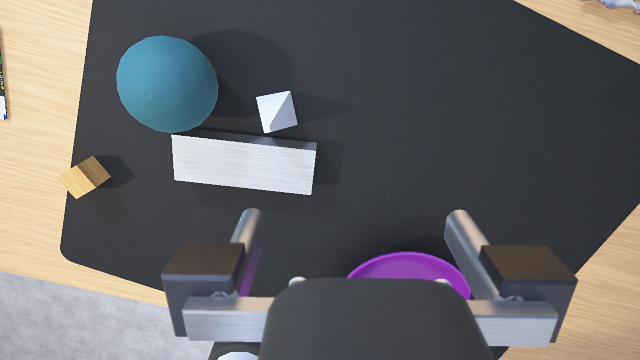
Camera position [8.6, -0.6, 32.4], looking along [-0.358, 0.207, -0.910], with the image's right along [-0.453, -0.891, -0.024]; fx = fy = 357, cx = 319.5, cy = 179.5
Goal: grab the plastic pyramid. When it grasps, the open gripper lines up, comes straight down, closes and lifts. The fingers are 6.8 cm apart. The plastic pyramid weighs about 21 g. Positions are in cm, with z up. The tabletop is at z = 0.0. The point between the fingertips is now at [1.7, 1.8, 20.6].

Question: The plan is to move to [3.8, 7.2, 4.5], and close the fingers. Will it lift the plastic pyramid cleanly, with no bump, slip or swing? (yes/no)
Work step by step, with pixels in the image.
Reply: Open fingertips: [227, 124] and [311, 124]
Their height above the table: 4.5 cm
Way in: clear.
The fingers overlap it by 1.4 cm from their tips.
Width at the pads: 1.1 cm
Once gripped, the pads press on it about 15° from head-on.
Weight: about 21 g
Center of mass: [274, 115], 0.0 cm horizontally from the middle of where it's gripped
The pads can hold that.
Answer: yes

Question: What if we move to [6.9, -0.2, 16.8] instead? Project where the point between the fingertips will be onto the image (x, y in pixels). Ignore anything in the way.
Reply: [339, 62]

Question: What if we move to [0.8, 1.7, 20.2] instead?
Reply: [365, 236]

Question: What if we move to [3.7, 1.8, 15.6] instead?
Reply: [331, 140]
